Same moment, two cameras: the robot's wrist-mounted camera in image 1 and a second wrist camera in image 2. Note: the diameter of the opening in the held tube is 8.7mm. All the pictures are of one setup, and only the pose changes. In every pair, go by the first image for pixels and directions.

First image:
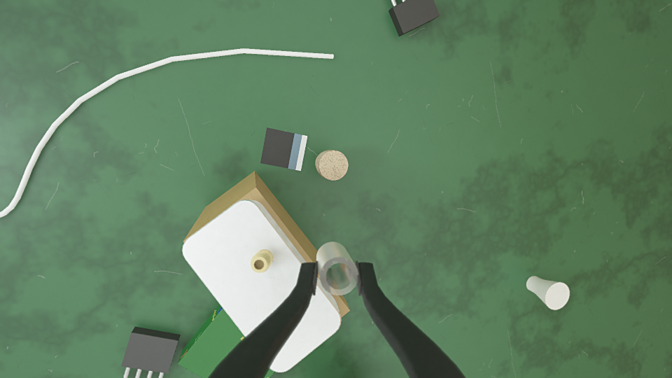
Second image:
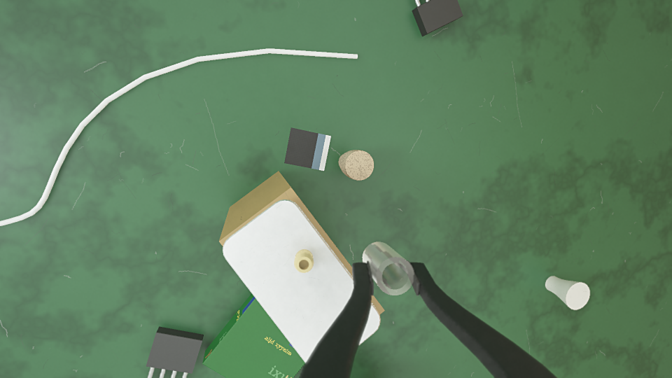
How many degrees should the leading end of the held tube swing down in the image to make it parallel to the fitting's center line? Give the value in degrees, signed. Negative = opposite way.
5
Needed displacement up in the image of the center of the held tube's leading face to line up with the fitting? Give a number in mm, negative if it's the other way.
-3
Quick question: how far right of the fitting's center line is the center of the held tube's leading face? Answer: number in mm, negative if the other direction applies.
29

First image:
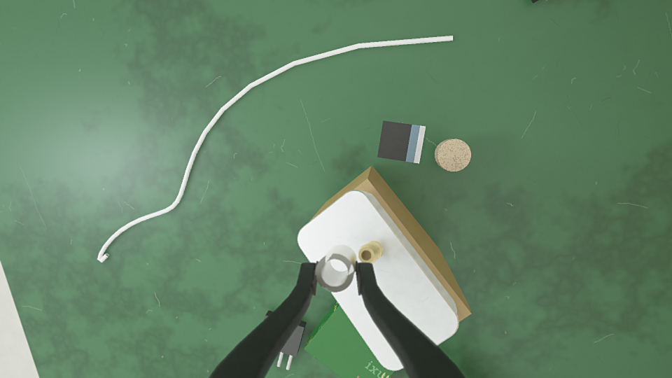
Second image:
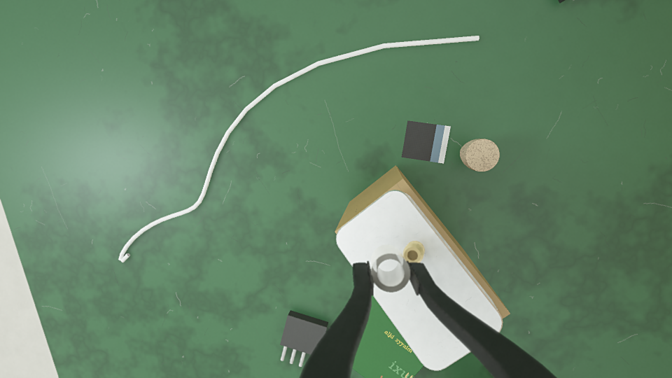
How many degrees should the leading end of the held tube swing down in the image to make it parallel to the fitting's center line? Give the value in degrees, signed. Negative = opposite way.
0
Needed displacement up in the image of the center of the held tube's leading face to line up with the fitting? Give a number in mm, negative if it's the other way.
2
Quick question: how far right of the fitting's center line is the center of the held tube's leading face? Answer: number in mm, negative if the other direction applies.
-10

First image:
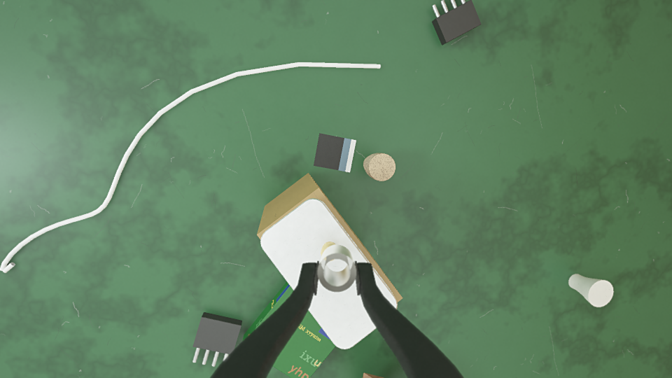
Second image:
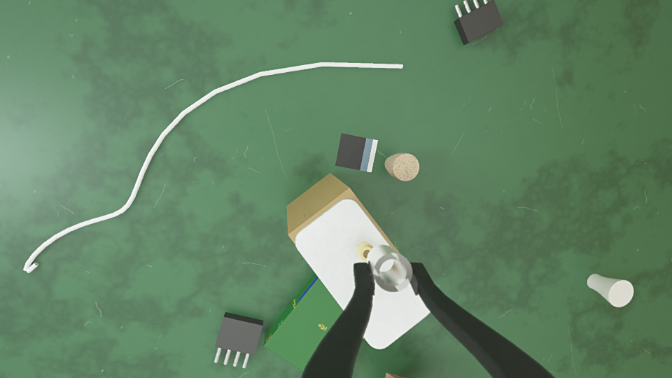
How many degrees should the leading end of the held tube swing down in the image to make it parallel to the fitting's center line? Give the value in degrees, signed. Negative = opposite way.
0
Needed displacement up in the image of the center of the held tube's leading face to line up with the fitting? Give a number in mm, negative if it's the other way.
-1
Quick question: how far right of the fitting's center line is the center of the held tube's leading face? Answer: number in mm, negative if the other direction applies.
4

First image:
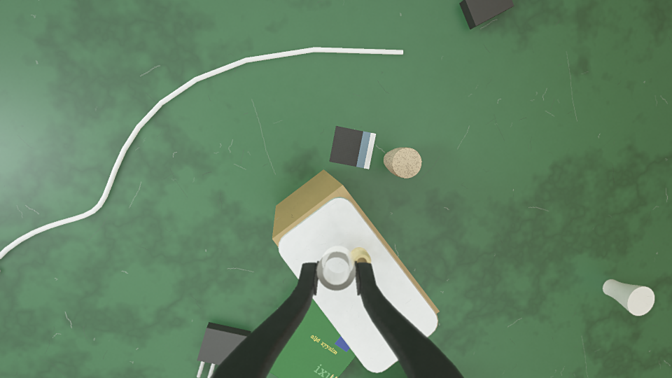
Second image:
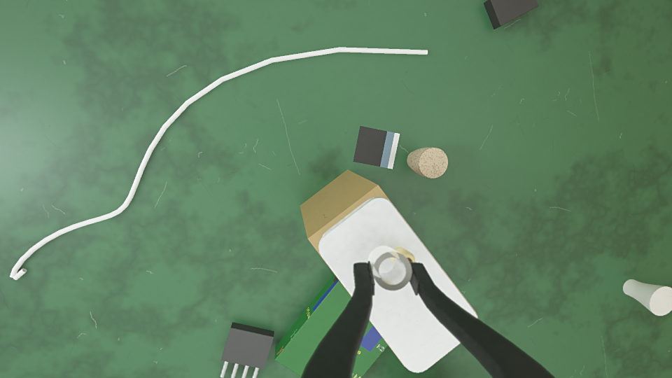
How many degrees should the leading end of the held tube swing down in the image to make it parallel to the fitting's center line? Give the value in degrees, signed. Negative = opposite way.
-2
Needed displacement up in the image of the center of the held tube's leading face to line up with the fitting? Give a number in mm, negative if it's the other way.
0
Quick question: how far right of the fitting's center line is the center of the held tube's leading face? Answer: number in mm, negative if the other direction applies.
-10
